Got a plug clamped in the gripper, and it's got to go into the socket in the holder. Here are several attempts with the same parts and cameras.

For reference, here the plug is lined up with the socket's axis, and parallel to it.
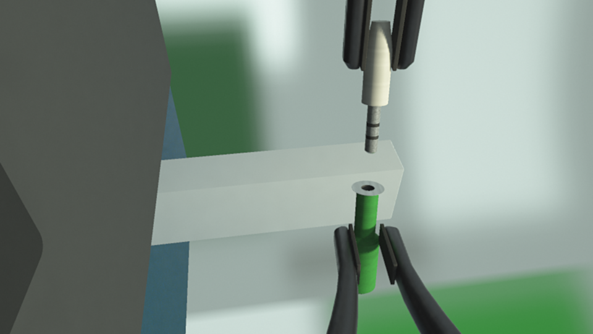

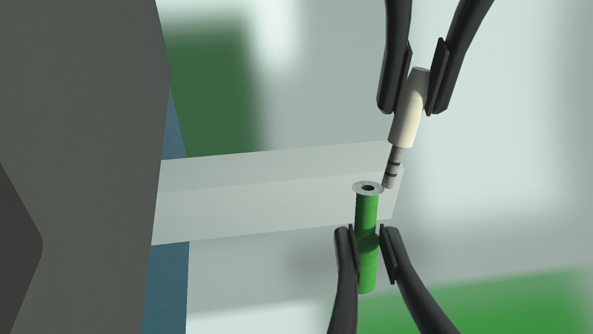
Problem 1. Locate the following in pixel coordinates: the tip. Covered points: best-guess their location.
[386, 186]

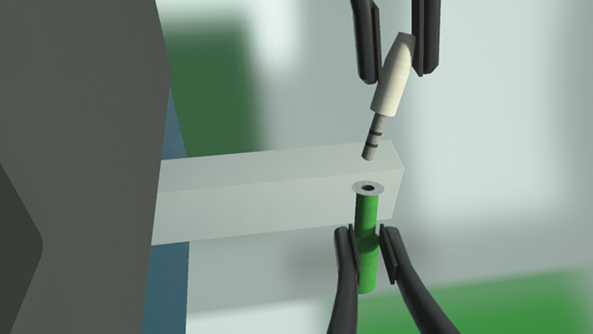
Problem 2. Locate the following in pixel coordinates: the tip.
[366, 158]

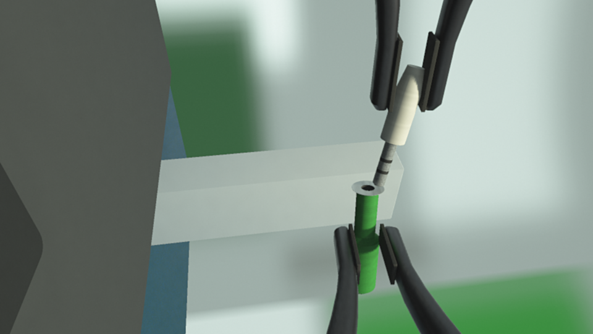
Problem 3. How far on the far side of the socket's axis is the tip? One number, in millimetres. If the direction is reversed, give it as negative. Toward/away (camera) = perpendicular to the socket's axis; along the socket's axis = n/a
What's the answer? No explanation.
0.9
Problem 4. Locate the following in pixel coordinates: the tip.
[377, 184]

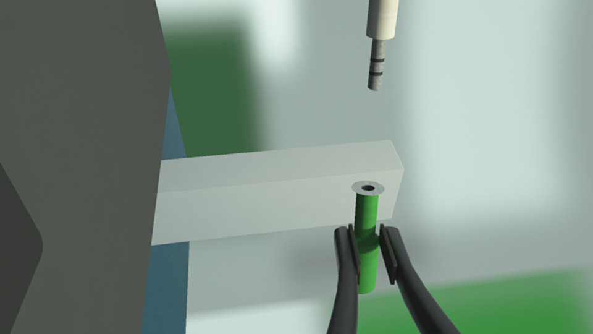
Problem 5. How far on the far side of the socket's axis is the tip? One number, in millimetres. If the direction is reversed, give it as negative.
1.6
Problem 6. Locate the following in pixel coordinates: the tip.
[373, 89]

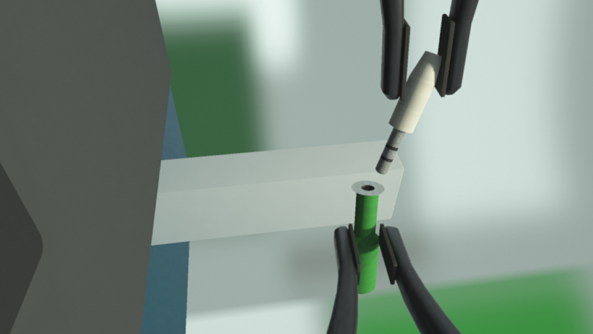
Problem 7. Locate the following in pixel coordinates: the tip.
[380, 172]

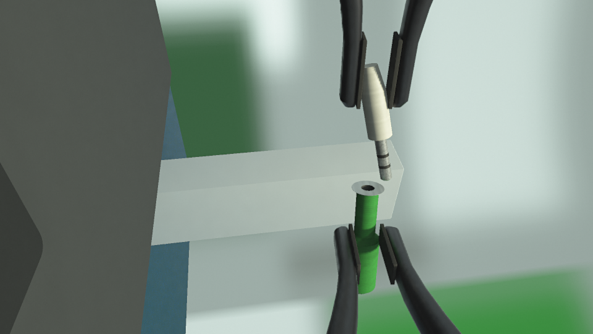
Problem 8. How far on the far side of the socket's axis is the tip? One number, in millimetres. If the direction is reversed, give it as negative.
6.2
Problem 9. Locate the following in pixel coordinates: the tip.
[386, 179]

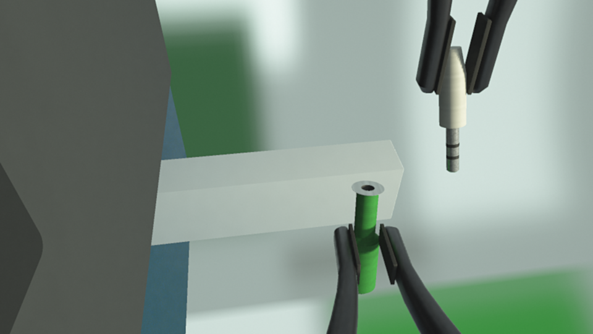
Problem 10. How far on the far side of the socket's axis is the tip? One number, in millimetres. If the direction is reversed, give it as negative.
7.6
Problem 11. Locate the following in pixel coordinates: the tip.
[452, 170]
